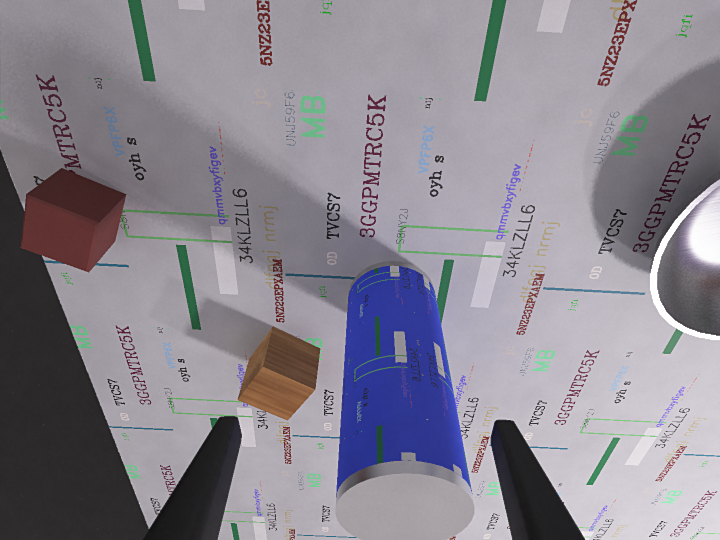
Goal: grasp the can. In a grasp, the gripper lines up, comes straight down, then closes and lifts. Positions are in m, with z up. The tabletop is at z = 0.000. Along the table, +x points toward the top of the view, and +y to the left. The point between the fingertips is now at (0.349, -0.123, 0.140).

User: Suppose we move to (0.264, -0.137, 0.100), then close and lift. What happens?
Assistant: A finger catches its edge, and pushes it aside.

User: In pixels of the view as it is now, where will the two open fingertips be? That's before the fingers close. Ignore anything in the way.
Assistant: (313, 469) and (474, 471)

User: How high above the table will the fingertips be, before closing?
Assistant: 0.100 m
